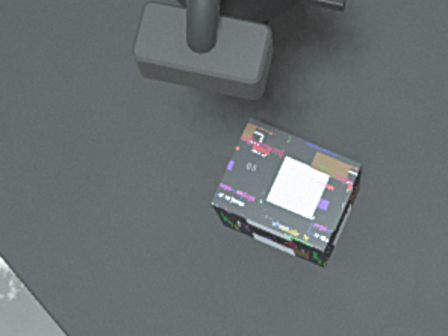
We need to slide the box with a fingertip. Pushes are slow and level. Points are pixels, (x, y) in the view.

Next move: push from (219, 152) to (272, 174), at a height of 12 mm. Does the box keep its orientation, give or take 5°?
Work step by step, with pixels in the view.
In the view, it goes mostly right.
The center of mass is at (289, 196). Projected to the push's height, it's at (291, 204).
The push's line passes above the center of mass.
Pushing right, above the center of mass, turns it clockwise.
Answer: No
